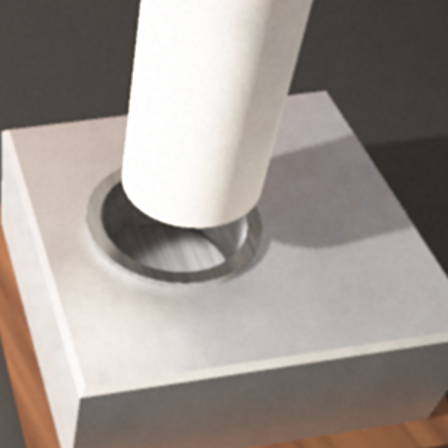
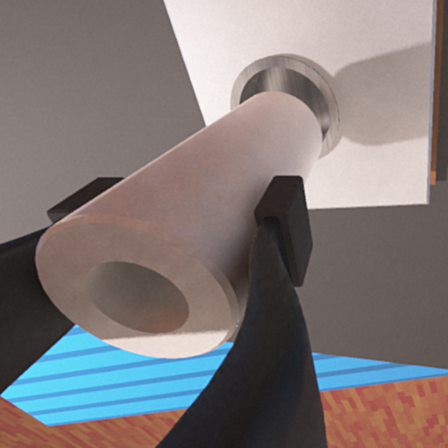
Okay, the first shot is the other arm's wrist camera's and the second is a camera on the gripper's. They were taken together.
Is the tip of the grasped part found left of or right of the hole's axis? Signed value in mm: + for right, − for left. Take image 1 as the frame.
2.3
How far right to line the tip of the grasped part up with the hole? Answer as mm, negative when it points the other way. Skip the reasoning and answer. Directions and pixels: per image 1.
-2.3
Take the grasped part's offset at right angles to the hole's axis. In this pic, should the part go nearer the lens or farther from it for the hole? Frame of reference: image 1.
Farther
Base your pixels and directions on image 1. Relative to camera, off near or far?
Near
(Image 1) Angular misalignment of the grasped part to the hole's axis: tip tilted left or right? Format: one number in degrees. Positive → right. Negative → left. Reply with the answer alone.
2
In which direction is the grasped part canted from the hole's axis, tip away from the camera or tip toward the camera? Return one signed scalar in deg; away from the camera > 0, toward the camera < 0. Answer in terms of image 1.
-1
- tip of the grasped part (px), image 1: (191, 180)
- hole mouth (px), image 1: (173, 217)
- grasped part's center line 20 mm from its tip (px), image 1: (203, 112)
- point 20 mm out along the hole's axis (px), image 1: (186, 159)
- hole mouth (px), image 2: (285, 115)
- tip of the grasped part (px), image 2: (279, 136)
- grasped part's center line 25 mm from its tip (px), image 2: (259, 159)
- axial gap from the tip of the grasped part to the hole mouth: 16.0 mm
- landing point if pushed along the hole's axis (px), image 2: (288, 123)
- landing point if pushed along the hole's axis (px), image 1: (180, 226)
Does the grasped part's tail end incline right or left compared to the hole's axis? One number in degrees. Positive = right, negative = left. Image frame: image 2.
-1
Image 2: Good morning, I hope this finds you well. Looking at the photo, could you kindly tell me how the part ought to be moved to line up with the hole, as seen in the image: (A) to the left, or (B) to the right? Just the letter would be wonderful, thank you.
A
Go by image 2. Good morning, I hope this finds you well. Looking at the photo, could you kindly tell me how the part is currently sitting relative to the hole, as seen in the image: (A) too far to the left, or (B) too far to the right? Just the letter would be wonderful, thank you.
B
